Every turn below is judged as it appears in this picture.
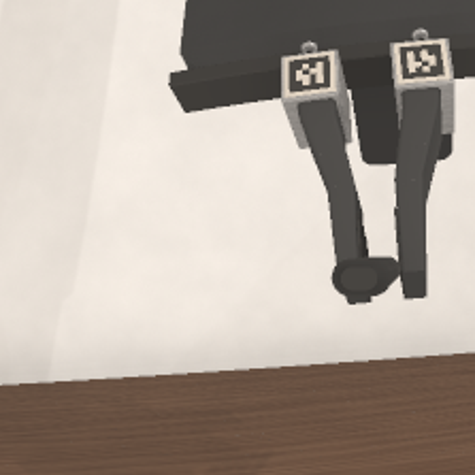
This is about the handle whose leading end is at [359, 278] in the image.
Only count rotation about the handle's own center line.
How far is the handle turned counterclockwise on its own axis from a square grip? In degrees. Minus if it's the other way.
-5
